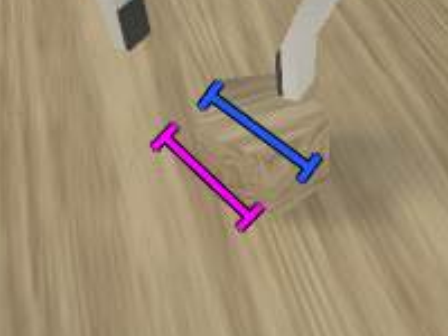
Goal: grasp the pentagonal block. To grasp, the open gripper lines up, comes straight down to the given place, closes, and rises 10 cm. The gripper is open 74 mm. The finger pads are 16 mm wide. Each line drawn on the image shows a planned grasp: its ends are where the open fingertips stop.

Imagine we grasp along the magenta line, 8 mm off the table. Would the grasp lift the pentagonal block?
No.
